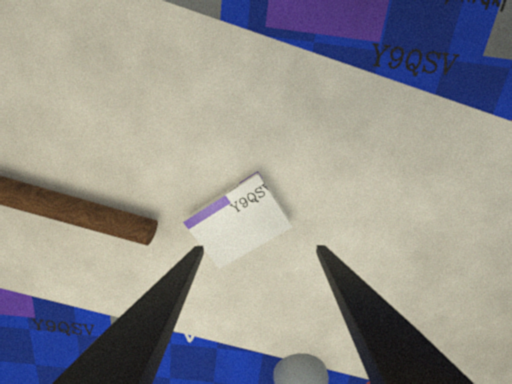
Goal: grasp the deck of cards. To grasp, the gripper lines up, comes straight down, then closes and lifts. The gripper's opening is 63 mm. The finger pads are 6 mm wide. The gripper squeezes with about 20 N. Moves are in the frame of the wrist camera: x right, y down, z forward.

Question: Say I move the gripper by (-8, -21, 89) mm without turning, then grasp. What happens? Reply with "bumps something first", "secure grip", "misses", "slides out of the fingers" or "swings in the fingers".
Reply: bumps something first
